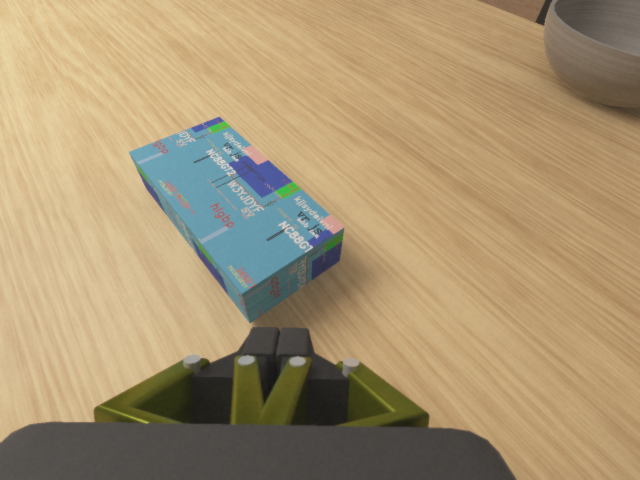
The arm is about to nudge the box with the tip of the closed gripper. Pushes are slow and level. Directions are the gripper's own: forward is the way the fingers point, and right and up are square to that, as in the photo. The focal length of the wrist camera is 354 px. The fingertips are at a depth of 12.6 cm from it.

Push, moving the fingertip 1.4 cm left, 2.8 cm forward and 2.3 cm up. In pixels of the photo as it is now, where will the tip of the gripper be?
(252, 270)

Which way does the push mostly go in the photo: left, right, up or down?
up

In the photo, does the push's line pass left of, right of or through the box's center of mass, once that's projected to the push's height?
Through it

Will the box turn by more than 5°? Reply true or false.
false

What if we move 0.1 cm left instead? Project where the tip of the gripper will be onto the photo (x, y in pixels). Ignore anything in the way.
(275, 357)

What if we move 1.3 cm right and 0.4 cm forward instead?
(316, 353)
